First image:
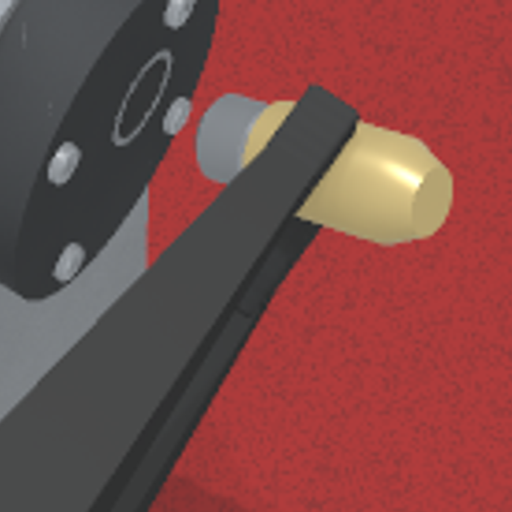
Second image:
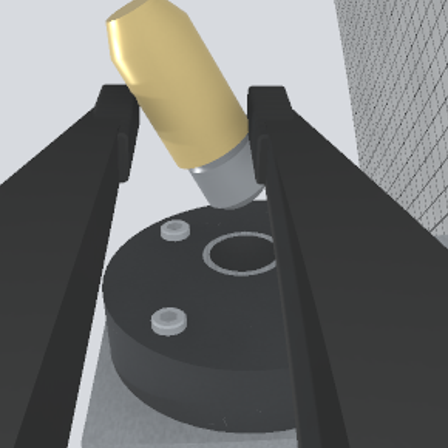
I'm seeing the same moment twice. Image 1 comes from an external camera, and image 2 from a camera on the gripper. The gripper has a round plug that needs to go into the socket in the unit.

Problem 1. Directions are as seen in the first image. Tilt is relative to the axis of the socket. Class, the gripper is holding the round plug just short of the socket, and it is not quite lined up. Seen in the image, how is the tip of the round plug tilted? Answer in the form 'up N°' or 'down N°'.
down 11°

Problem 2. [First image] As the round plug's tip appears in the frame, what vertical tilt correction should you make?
Tip tilted up

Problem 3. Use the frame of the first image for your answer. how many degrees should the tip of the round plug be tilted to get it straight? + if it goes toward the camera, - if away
+23°

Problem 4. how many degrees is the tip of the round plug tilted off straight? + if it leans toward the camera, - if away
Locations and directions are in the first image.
-23°

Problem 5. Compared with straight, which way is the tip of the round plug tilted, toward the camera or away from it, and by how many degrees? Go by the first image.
Away from the camera, 23°

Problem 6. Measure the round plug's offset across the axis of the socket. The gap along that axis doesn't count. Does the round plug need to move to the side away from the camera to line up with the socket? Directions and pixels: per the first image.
No

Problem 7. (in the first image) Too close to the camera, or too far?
Too far.

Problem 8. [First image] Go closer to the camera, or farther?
Closer.

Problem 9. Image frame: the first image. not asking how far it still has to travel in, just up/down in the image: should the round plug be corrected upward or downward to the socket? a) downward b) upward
a
